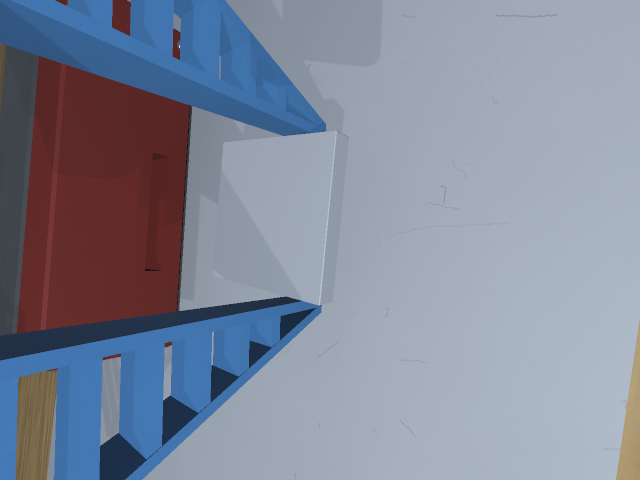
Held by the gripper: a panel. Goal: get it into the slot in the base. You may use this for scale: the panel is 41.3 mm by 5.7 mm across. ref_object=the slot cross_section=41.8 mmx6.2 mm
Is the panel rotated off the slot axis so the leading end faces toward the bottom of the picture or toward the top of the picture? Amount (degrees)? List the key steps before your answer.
Leading end at [225, 210]
30 mm back along its center line: [296, 216]
If it were straight, that would be at [298, 206]
The difference has a component of 9.6 px toward the bottom of the picture
At about 3.8 px/mm, that's 9.6 / 3.8 = 2.5 mm
Its back end leans asin(2.5 / 30) = 5° that way, so its leading end points toward the top of the picture
=> 5° up
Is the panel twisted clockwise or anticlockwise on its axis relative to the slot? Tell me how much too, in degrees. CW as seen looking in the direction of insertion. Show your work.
Across its leading end, its midline runs from [219, 275] to [230, 144]
Matched to the slot, that would run from [217, 275] to [232, 145]
So it's rolled about 2° anticlockwise
=> 2° anticlockwise
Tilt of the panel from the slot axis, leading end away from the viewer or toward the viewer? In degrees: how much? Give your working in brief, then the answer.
Leading end at [225, 210]
30 mm back along its center line: [296, 216]
If it were straight, that would be at [298, 206]
The difference has a component of 1.7 px toward the viewer
At about 2.44 px/mm, that's 1.7 / 2.44 = 0.7 mm
Its back end leans asin(0.7 / 30) = 1° that way, so its leading end points away from the viewer
=> 1° away
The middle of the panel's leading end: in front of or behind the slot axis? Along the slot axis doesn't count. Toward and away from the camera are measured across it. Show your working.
Leading end at [225, 210], slot at [157, 212]
Gap along the axis ≈ 30.8 mm
Pushed straight in, it lands at [171, 213]
Its miss has a component of 14.0 px away from the viewer
Scale that way ≈ 2.63 px/mm
Offset = 14.0 / 2.63 = 5.3 mm
=> Behind
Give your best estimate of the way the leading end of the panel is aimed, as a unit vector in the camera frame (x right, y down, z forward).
[-0.79, -0.11, 0.60]
